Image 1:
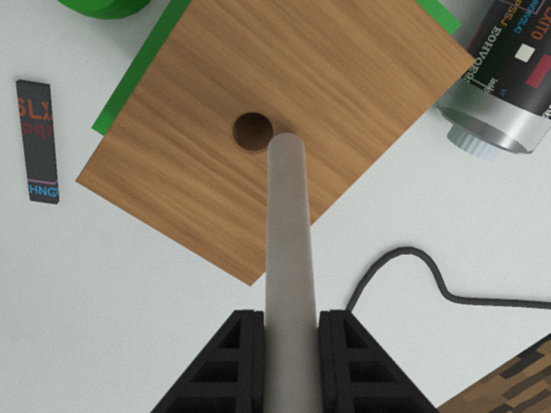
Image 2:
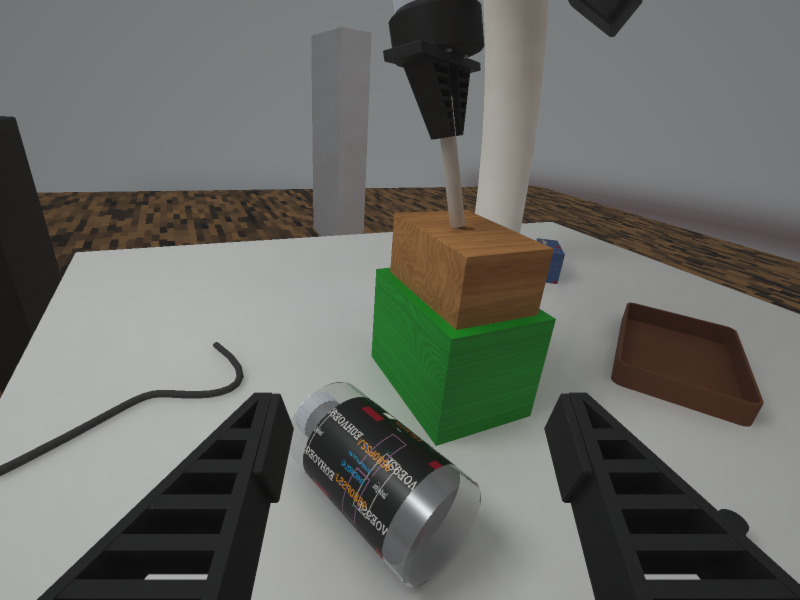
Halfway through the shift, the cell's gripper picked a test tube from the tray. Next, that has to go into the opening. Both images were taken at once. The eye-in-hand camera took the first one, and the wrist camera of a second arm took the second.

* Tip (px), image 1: [286, 146]
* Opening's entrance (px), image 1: [252, 133]
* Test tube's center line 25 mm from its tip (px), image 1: [287, 201]
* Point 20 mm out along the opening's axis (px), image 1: [249, 160]
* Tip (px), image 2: [457, 226]
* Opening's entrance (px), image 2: [465, 227]
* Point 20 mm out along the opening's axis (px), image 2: [469, 202]
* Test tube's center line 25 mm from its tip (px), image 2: [454, 192]
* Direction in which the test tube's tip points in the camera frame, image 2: [0.15, 0.93, 0.33]
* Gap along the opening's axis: 3.0 mm
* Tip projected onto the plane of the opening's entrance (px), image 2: [457, 230]
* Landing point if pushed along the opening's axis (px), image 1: [286, 142]
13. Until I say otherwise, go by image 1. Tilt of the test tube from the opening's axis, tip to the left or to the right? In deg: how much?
1° left
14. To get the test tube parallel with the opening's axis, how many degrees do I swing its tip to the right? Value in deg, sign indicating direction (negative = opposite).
1
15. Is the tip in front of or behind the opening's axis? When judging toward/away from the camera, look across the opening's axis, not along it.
Behind
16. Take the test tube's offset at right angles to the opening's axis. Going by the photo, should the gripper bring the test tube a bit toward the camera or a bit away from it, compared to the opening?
A bit toward the camera, 2.7 mm.
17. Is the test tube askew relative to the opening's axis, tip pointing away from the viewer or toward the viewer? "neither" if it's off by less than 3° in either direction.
Toward
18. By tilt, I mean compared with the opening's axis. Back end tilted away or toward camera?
away
